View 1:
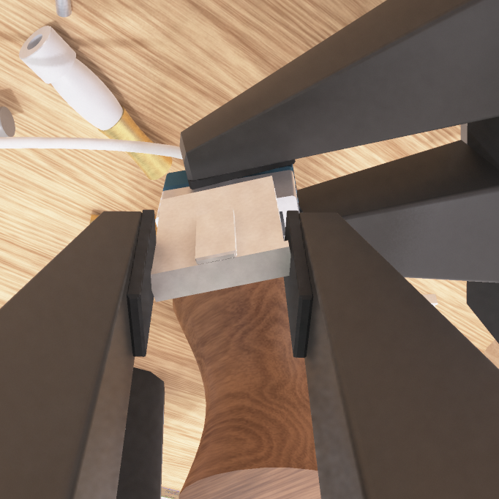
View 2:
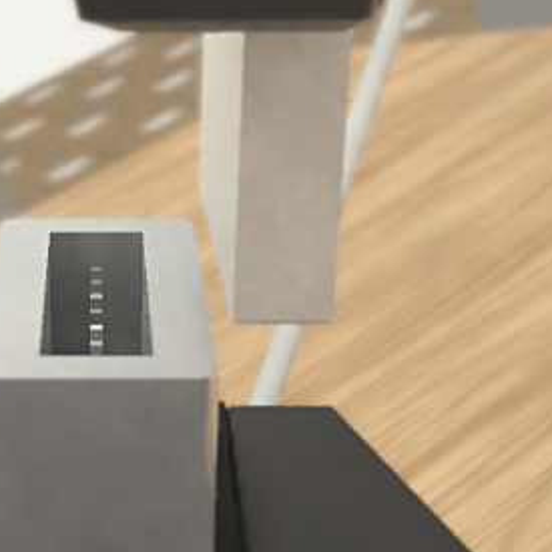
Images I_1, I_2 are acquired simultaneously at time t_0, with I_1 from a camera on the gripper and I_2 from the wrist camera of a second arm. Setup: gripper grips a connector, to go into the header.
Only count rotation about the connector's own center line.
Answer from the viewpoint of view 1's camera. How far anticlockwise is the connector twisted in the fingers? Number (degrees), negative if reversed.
14
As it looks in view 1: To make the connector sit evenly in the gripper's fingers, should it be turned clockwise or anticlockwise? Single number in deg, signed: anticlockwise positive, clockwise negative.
-14
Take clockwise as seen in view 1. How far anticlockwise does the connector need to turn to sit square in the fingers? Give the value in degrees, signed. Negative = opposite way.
-14
